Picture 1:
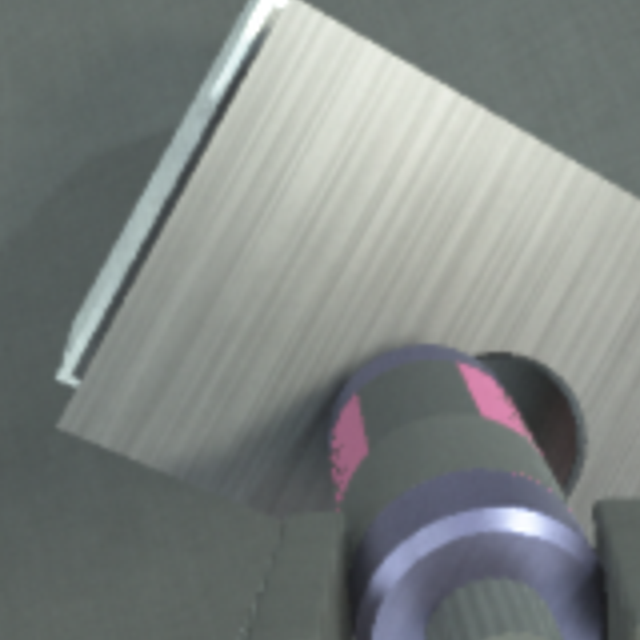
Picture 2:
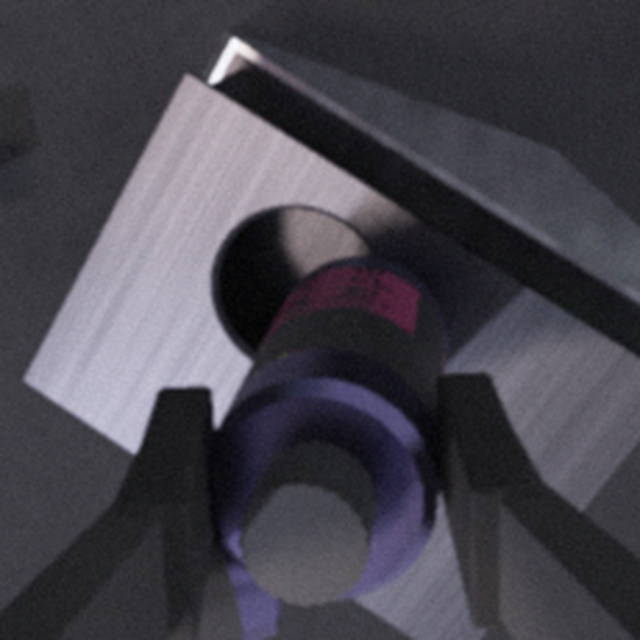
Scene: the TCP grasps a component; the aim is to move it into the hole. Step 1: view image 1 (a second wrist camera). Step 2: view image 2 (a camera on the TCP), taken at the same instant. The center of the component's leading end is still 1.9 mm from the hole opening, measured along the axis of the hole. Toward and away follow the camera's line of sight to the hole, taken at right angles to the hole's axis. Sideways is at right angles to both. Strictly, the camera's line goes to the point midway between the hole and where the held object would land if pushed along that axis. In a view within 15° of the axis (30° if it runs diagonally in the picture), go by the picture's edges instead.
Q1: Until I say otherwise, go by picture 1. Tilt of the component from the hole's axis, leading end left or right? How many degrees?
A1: right, 5 degrees
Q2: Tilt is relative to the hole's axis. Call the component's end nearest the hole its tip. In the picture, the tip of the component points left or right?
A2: right
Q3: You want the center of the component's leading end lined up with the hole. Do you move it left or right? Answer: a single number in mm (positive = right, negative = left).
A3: 14.1
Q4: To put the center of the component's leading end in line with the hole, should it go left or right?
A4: right
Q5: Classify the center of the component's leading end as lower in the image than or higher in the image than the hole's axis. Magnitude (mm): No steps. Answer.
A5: higher, 6.6 mm
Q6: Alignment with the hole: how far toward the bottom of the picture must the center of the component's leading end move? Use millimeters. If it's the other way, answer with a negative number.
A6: 6.6
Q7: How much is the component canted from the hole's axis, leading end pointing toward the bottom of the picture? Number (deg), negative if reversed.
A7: -4
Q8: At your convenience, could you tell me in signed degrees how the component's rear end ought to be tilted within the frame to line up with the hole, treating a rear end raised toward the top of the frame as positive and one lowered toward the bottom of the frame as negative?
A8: +4°
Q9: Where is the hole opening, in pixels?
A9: [491, 451]
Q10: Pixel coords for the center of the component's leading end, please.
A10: [420, 428]
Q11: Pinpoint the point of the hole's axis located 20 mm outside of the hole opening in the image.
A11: [523, 491]
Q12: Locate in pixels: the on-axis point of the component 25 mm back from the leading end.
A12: [440, 489]
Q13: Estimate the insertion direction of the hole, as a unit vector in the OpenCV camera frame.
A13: [-0.27, -0.16, 0.95]
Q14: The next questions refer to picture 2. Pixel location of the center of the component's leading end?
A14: [363, 333]
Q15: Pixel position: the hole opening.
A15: [298, 293]
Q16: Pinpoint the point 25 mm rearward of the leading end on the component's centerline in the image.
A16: [349, 380]
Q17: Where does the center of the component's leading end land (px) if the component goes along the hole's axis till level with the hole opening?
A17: [364, 329]
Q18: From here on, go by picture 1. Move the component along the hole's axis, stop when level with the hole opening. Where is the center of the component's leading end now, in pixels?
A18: [418, 425]
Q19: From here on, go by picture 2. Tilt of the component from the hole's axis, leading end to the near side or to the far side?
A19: far side
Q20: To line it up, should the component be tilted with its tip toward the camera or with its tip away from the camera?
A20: Tilt it 6° with its tip toward the camera.
